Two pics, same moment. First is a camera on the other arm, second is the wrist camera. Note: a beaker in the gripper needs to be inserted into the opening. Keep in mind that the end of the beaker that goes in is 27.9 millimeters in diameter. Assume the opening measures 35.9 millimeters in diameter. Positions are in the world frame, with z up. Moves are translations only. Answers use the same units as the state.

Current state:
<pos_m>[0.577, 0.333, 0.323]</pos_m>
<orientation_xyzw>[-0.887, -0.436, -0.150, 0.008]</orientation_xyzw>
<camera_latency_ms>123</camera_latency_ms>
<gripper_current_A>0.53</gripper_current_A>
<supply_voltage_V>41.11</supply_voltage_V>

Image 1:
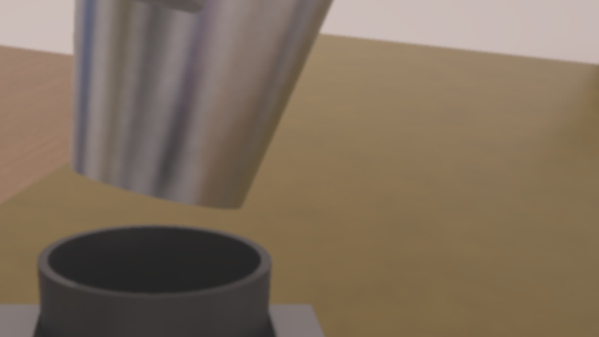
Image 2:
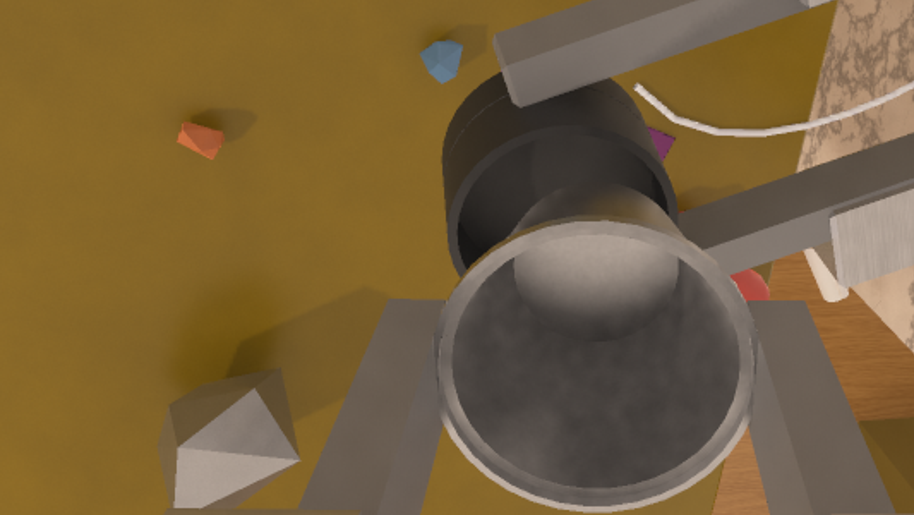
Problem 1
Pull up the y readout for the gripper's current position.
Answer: 0.333
